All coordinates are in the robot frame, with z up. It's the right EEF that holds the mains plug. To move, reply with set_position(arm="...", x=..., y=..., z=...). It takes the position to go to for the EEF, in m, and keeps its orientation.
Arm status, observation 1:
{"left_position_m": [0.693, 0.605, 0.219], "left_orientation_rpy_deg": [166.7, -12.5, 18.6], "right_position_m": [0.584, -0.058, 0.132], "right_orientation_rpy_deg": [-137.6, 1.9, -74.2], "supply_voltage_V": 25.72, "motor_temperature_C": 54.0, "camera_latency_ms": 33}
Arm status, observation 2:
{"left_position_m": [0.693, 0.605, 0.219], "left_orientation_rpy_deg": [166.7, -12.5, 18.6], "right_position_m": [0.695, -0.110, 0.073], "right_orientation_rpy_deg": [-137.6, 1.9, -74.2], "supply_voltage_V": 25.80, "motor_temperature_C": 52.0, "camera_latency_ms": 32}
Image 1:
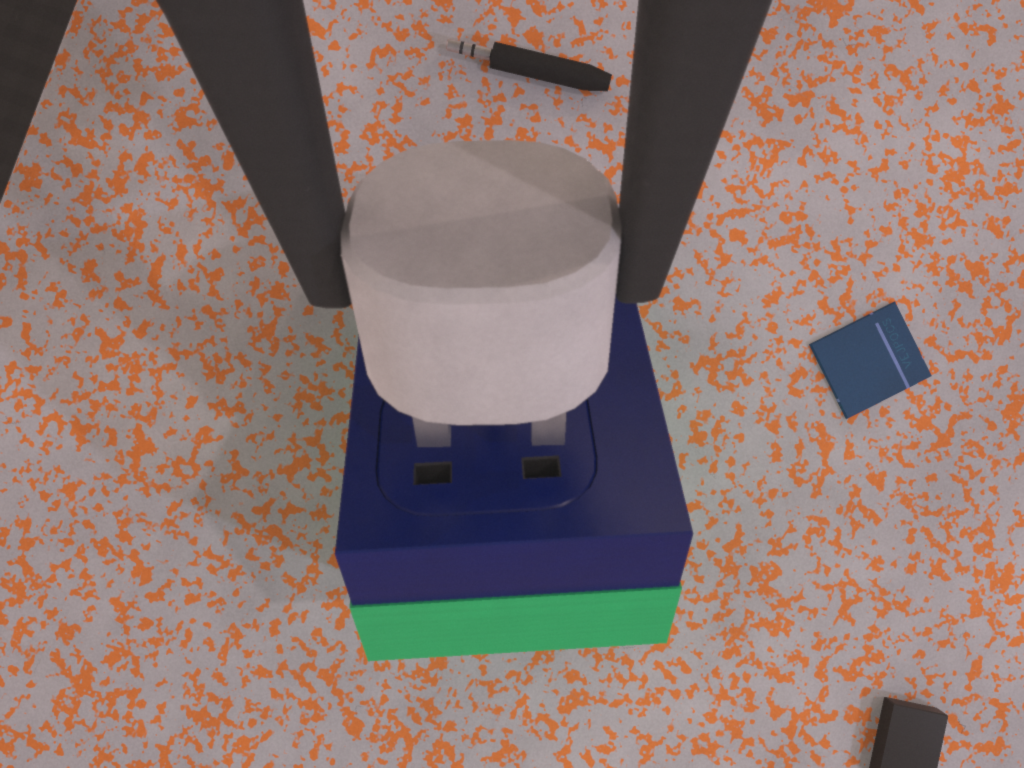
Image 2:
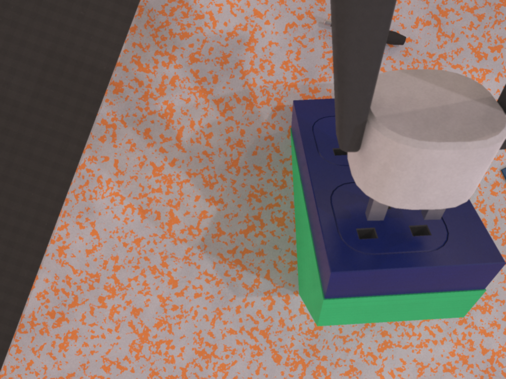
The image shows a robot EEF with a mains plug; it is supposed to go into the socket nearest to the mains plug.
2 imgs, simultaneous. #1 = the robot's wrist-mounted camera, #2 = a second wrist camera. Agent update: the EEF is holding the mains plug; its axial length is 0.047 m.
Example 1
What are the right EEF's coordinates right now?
[0.695, -0.110, 0.073]
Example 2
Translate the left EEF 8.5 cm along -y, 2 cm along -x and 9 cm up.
set_position(arm="left", x=0.673, y=0.520, z=0.309)
